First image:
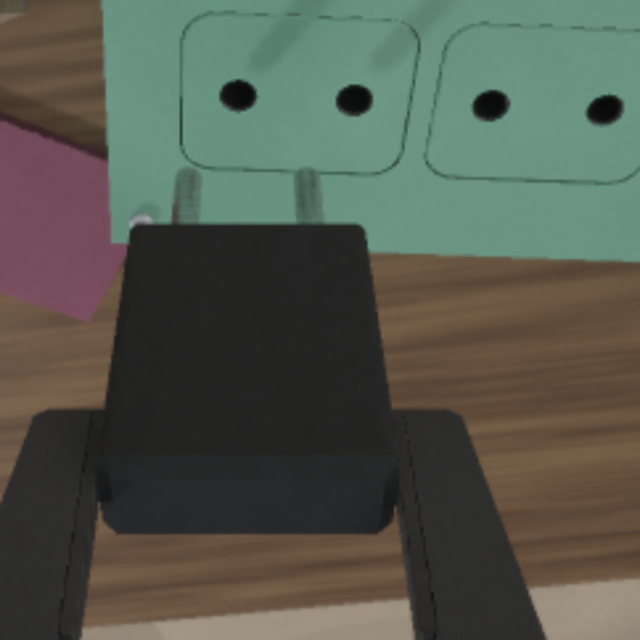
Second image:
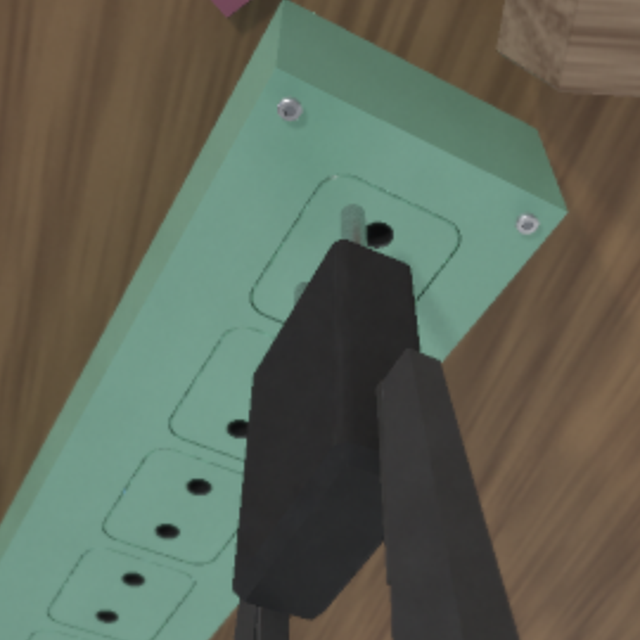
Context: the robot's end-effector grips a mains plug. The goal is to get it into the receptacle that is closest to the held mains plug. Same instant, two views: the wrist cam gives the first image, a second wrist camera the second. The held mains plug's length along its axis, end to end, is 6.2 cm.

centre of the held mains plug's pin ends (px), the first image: (247, 176)
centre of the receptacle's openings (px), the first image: (296, 98)
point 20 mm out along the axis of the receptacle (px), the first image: (301, 171)
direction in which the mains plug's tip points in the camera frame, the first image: [0.00, -0.58, 0.82]
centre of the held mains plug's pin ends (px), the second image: (328, 252)
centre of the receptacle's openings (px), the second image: (352, 270)
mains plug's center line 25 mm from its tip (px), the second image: (328, 347)
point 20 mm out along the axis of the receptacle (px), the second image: (355, 339)
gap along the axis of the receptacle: 9 mm
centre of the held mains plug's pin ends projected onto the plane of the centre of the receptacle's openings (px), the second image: (328, 223)
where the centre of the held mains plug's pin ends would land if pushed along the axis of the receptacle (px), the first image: (247, 143)
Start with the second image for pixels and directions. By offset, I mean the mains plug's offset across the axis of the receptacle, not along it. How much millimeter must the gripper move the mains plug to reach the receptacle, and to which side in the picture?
4 mm to the right
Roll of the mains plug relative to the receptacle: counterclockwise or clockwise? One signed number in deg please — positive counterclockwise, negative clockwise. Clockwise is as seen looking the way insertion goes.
+3
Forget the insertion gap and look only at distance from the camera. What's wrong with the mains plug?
Too close to the camera.
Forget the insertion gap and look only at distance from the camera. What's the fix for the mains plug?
Move it away from the camera.
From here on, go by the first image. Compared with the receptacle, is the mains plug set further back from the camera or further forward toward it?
Further back
